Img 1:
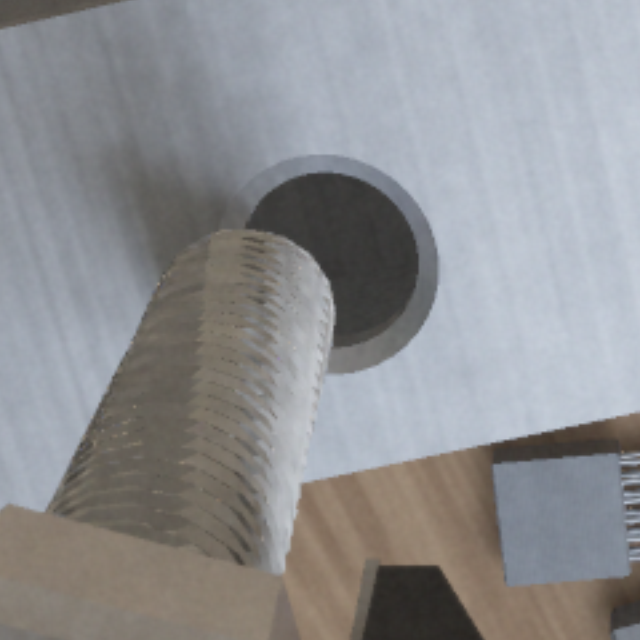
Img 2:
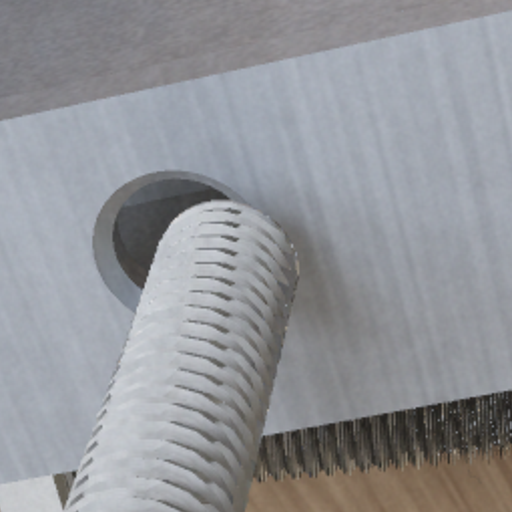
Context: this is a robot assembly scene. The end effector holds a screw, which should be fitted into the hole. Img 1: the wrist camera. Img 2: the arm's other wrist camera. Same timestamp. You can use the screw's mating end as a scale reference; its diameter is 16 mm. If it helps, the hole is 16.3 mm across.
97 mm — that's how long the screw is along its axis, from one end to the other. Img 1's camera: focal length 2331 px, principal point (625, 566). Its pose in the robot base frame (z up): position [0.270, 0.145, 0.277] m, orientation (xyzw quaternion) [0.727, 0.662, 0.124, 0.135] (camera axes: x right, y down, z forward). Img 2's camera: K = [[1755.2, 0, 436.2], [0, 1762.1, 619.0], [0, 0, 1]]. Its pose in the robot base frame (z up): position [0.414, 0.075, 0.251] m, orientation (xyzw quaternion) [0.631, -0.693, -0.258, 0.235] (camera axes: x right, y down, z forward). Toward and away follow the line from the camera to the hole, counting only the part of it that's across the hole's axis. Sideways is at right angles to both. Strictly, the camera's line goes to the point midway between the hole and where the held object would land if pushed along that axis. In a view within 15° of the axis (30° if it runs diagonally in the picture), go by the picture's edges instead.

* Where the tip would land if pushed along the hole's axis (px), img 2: (235, 232)
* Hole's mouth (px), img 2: (181, 252)
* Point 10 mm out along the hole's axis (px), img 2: (171, 297)
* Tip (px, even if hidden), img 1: (246, 313)
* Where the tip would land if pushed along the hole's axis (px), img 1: (258, 294)
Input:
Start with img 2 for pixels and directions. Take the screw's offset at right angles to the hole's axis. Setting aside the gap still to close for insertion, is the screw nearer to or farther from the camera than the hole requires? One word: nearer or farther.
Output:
nearer
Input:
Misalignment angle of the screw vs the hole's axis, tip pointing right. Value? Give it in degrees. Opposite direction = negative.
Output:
3
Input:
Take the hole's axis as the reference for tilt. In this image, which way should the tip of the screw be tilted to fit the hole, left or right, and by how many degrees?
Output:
Left, 3 degrees
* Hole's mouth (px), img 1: (326, 266)
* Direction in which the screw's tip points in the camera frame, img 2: [0.05, -0.64, 0.76]
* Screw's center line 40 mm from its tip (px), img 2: (167, 472)
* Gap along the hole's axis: 6.7 mm
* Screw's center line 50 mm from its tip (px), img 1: (176, 511)
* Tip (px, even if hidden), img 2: (229, 261)
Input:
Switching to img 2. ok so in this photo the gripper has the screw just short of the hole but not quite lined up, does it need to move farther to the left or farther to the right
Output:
farther to the left
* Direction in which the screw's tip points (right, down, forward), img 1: [-0.05, -0.37, 0.93]
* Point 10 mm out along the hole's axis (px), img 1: (312, 294)
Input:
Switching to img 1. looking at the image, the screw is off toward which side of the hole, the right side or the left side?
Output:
the left side
